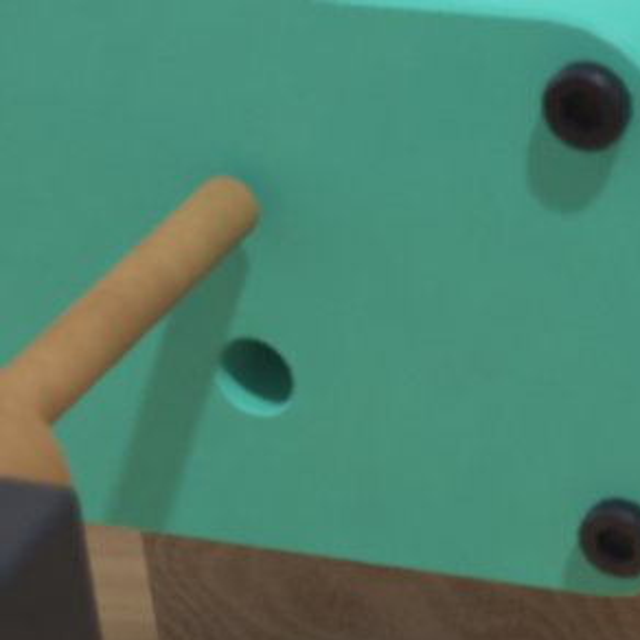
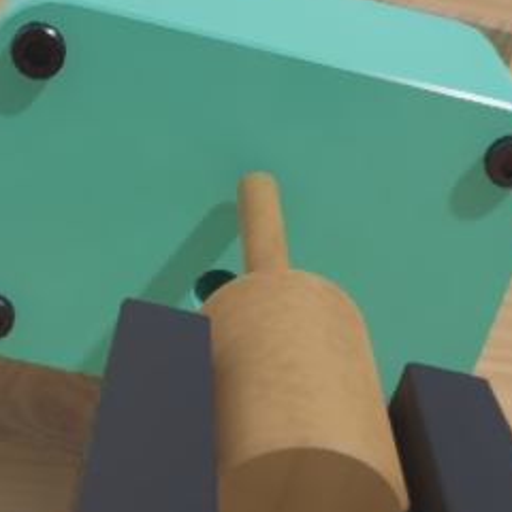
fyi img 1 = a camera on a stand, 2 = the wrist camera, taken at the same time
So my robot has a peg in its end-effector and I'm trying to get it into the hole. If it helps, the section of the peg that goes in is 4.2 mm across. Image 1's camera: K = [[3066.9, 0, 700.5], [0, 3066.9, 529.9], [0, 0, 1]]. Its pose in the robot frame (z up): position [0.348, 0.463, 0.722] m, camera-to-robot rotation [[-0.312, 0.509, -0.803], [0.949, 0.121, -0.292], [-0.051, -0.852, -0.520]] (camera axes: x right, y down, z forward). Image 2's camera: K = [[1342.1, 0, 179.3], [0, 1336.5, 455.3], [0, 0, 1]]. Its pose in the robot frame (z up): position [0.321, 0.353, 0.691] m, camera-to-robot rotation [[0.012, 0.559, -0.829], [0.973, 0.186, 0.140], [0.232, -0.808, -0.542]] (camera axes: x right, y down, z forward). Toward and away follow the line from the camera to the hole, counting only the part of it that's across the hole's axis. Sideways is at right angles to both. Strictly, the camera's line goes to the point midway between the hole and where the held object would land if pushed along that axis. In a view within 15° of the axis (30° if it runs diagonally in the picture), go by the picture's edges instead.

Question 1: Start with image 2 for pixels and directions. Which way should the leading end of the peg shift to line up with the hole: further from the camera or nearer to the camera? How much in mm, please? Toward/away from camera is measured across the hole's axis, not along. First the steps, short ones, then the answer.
Image 2: leading end at x=257, y=190, hole at x=218, y=292
Image 1: leading end at x=228, y=207, hole at x=254, y=376
Let g be the gap along the axis, d the offset away from image 2's camera, and s the offset to the right in image 2
s ≈ 5.0 mm
In image 2 it looks -10.4 mm out along the axis: 0.45 g + 0.89 d - 0.03 s = -10.4
In image 1 it looks -6.8 mm out along the axis: 0.64 g + 0.35 d - 0.68 s = -6.8
Solving: g = 1.4 mm, d = -12.2 mm
Final answer: 12.2 mm further
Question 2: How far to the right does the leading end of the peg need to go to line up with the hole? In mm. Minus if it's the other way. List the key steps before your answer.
Leading end at x=257, y=190, hole at x=218, y=292
Gap along the axis ≈ 1.4 mm
Pushed straight in, it lands at x=256, y=185
Its miss has a component of 46.9 px to the right
Scale that way ≈ 9.29 px/mm
Offset = 46.9 / 9.29 = 5.0 mm
Final answer: -5.0
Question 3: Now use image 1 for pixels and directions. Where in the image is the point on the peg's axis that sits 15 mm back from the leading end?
x=117, y=313
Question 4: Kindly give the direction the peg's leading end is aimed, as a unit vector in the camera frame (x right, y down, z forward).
[0.32, -0.51, 0.80]
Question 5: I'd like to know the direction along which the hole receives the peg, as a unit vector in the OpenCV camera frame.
[0.32, -0.51, 0.80]
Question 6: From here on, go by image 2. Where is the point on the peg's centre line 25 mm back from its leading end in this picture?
x=270, y=300
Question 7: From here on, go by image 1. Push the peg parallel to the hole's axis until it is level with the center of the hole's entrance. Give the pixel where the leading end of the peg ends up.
x=238, y=197
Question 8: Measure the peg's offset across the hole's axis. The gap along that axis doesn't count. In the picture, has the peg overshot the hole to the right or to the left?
It has overshot to the left.
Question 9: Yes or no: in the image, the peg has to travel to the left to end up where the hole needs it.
No
